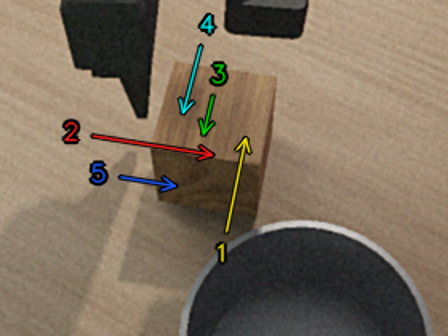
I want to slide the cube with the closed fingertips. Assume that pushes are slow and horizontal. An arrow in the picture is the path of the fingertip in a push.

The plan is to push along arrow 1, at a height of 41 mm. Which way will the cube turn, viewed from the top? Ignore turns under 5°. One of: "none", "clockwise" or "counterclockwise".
counterclockwise
